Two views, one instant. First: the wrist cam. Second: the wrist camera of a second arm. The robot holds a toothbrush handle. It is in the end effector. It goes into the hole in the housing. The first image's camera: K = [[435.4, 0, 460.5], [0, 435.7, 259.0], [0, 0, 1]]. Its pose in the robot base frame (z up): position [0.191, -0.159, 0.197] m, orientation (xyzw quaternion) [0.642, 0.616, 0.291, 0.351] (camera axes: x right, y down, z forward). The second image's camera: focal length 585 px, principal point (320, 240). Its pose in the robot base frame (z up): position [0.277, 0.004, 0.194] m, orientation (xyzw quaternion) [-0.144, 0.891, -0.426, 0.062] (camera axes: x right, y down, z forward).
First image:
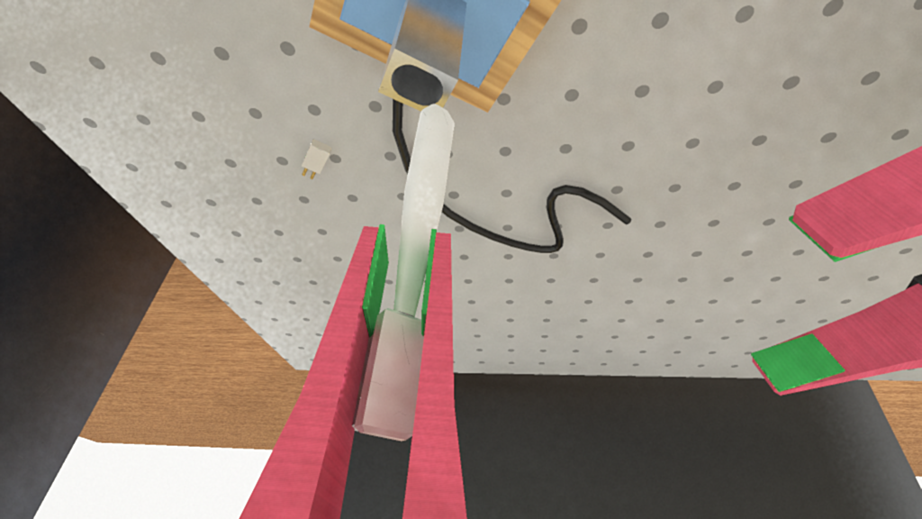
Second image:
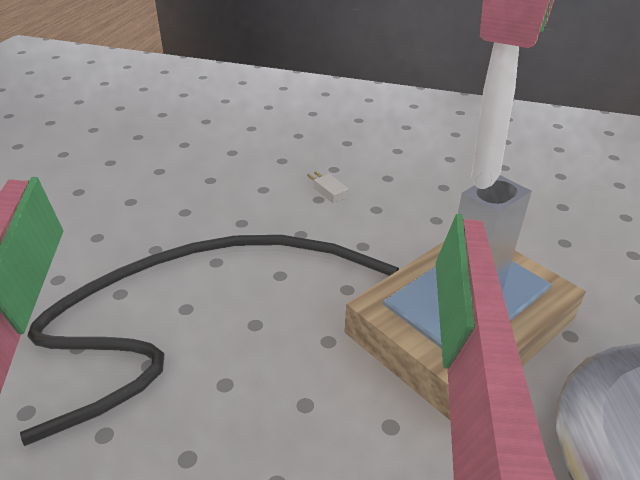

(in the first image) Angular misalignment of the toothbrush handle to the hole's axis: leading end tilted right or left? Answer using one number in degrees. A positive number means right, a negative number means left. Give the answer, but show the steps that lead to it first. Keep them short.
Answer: Leading end at (438, 111)
50 mm back along its center line: (416, 241)
If it were straight, that would be at (420, 235)
The difference has a component of 2.7 px left
At about 4.01 px/mm, that's 2.7 / 4.01 = 0.7 mm
Its rear end leans asin(0.7 / 50) = 1° that way, so its leading end points right
=> 1
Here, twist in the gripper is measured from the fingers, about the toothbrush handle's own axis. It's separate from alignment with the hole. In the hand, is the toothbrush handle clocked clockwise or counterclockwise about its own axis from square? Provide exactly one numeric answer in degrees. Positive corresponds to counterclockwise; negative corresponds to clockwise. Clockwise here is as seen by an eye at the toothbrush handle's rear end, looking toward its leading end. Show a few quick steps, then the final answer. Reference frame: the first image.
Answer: Across its leading end, its midline runs from (429, 106) to (447, 116)
Square in the fingers, that would run from (428, 110) to (449, 112)
So it's rolled about 30° clockwise
=> -30
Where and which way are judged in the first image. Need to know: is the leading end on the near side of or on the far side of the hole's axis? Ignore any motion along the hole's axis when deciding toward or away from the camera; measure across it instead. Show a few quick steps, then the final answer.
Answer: The first image: leading end at (438, 111), hole at (417, 86)
The second image: leading end at (484, 184), hole at (497, 191)
Let g be the gap along the axis, d the offset away from the first image's camera, and s the offset to the right in the first image
s ≈ 8.0 mm
In the first image it looks 5.6 mm out along the axis: 0.55 g + 0.83 d - 0.04 s = 5.6
In the second image it looks 1.5 mm out along the axis: 0.84 g + 0.13 d - 0.52 s = 1.5
Solving: g = 6.3 mm, d = 3.0 mm
=> far side
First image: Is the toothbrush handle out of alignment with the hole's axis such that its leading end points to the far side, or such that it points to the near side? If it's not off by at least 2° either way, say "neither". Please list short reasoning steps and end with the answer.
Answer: Leading end at (438, 111)
50 mm back along its center line: (416, 241)
If it were straight, that would be at (420, 235)
The difference has a component of 7.6 px to the far side
At about 2.46 px/mm, that's 7.6 / 2.46 = 3.1 mm
Its rear end leans asin(3.1 / 50) = 4° that way, so its leading end points to the near side
=> near side
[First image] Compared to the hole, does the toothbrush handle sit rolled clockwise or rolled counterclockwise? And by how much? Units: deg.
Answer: clockwise, 7°
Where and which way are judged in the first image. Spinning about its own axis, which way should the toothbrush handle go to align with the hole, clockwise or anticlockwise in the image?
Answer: It should go anticlockwise.
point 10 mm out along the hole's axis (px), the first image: (413, 105)
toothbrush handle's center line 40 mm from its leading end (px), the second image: (501, 74)
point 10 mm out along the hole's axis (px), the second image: (502, 168)
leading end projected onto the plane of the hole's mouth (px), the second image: (480, 199)
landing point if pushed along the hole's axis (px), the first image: (440, 99)
